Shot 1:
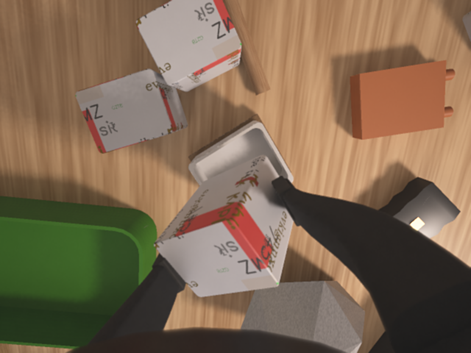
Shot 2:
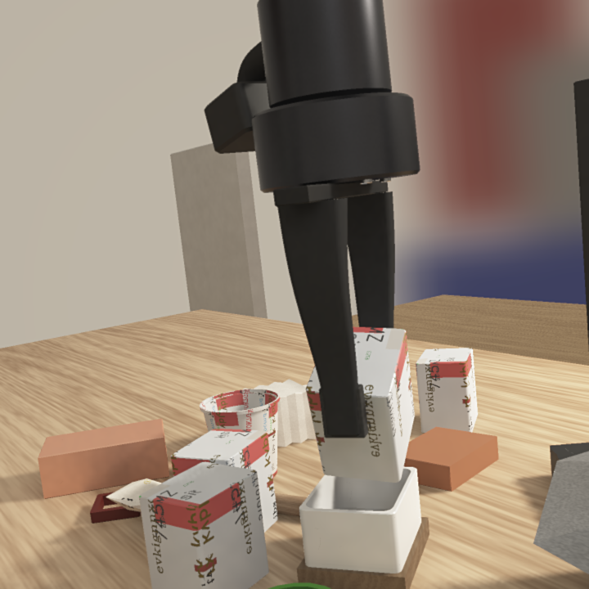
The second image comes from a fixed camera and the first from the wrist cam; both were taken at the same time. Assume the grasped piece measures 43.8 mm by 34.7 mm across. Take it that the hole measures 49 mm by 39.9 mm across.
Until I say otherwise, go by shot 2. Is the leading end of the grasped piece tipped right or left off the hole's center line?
right
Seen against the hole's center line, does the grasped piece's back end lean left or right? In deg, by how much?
left, 2.5°
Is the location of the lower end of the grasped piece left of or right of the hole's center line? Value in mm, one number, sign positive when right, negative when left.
+6.5
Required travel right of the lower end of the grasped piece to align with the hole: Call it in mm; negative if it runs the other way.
-6.5
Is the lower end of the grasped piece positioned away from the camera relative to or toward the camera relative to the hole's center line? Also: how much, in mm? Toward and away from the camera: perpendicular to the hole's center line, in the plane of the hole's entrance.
toward, 2.9 mm
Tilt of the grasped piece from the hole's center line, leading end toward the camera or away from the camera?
away
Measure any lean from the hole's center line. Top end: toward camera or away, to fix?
away
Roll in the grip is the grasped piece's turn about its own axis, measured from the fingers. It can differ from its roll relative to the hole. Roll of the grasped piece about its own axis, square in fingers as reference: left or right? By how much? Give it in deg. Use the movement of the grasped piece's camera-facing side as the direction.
right, 1.2°
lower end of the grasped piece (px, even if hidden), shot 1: (247,194)
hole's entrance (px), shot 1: (241,173)
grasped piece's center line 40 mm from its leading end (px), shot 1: (221,246)
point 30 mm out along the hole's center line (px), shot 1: (243,186)
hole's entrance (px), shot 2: (360,487)
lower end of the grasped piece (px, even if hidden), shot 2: (370,442)
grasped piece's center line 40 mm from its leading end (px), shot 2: (360,376)
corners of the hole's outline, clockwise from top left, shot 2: (334,466), (412,468), (391,511), (302,507)
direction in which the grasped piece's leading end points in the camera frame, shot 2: [0.17, 0.82, 0.55]
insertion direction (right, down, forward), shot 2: [0.11, 0.99, 0.13]
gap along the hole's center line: 22.0 mm
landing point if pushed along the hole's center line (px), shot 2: (374,488)
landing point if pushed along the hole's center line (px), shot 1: (245,183)
